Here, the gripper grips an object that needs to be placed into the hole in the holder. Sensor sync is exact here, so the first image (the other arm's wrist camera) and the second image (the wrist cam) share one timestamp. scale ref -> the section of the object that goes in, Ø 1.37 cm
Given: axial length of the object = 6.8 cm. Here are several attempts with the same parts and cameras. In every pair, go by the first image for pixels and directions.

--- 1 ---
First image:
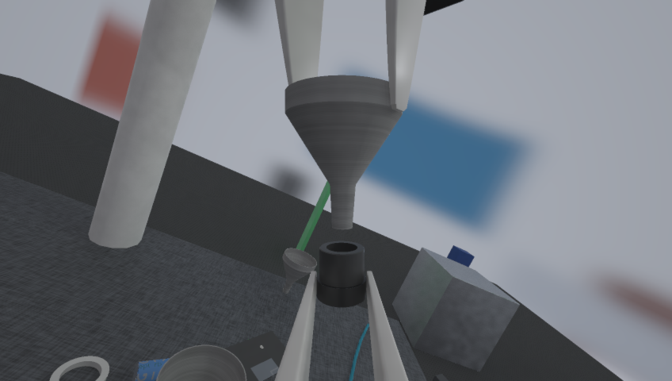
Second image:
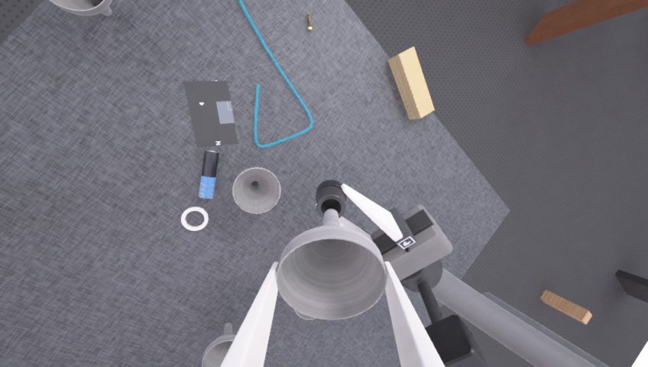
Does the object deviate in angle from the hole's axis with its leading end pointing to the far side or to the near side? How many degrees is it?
0°
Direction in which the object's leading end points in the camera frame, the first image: [-0.01, 0.99, 0.10]

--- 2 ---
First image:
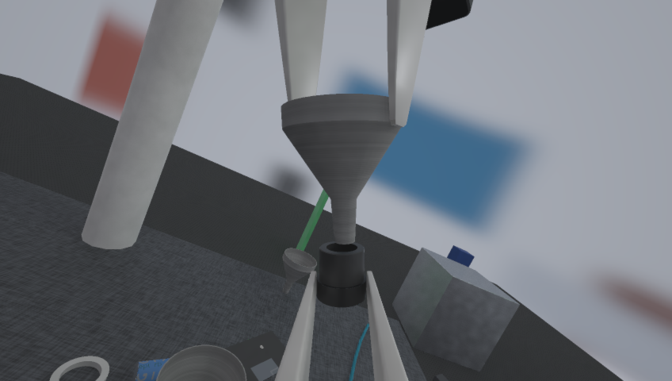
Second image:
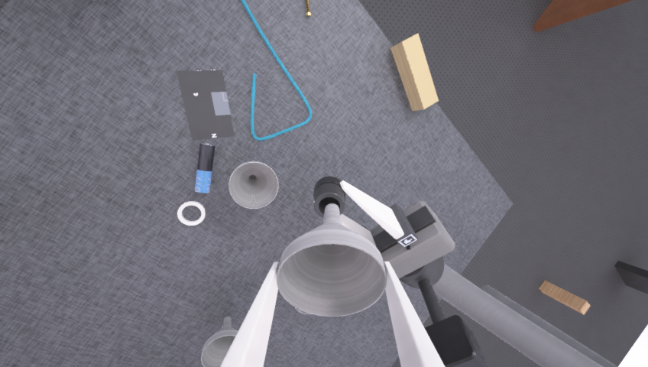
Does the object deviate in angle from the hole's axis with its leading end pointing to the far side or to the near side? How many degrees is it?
Far side, 2°
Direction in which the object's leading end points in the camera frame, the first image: [0.03, 0.99, 0.14]

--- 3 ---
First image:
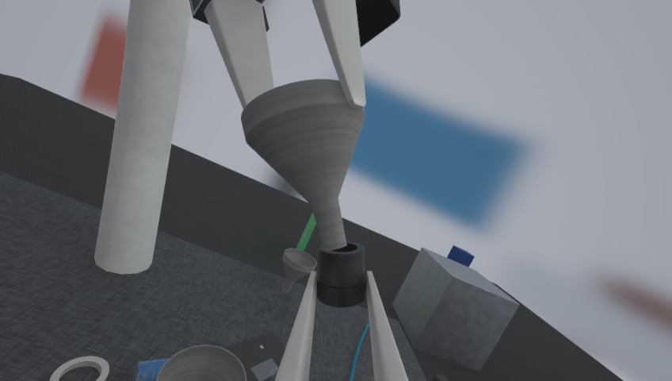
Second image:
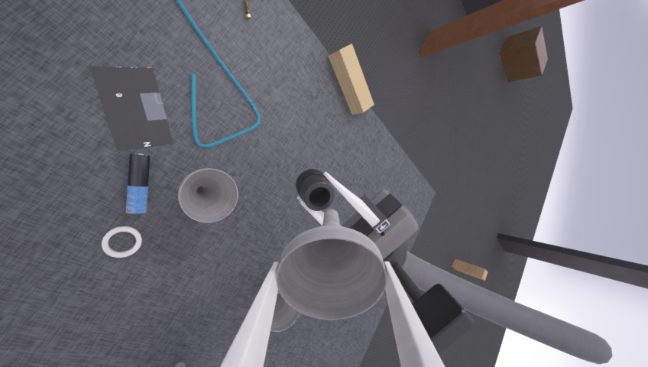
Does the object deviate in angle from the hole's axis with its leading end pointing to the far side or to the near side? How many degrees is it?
Near side, 11°
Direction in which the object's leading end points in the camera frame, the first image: [0.24, 0.97, -0.08]

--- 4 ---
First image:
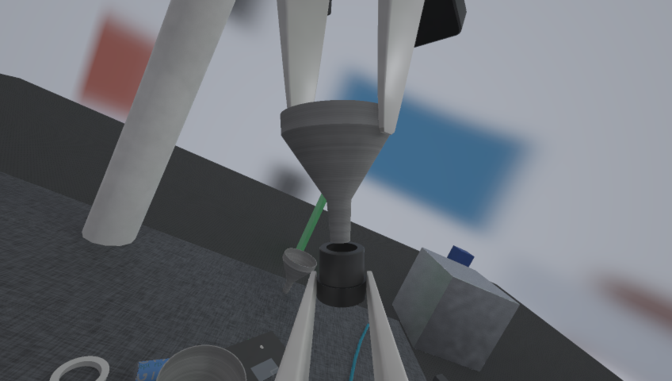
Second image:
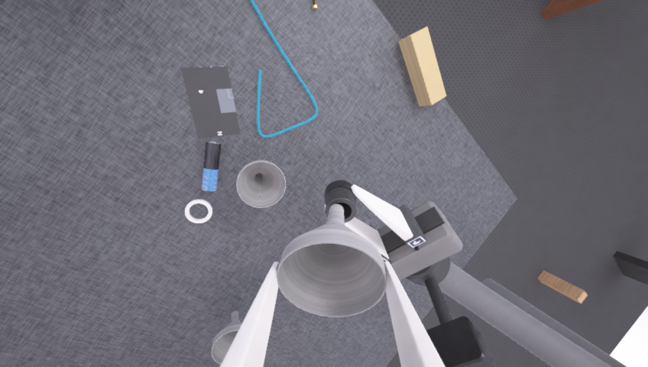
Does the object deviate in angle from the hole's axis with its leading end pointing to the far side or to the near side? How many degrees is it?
Near side, 2°
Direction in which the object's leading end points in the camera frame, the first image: [0.03, 1.00, 0.06]
